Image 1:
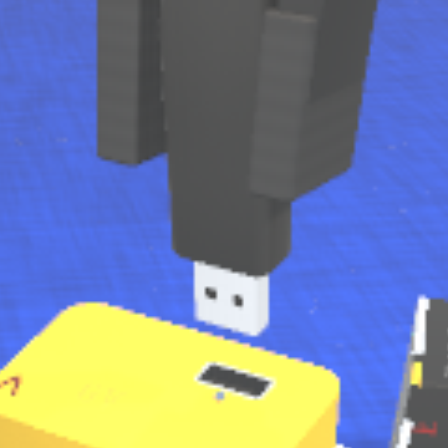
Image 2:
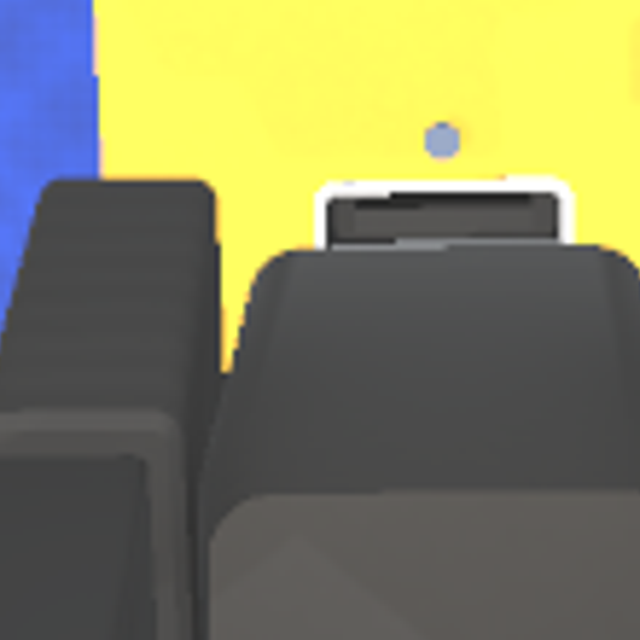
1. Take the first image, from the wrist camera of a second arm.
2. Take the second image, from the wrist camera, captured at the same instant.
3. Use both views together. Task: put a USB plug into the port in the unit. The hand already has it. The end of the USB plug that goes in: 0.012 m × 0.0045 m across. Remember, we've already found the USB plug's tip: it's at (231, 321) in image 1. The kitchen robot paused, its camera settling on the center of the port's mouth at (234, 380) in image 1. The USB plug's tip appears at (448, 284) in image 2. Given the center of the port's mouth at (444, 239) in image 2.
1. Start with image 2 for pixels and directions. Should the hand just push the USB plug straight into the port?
Yes. It's lined up and straight, so guide it straight in.
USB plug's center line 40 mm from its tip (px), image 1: (228, 57)
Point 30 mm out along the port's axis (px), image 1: (232, 211)
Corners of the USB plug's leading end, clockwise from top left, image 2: (328, 242), (567, 240), (567, 326), (330, 329)
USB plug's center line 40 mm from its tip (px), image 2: (449, 528)
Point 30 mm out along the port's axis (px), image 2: (443, 385)
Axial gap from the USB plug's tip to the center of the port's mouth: 11.5 mm
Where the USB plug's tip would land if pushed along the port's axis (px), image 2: (448, 235)
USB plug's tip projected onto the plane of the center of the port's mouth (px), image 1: (232, 380)
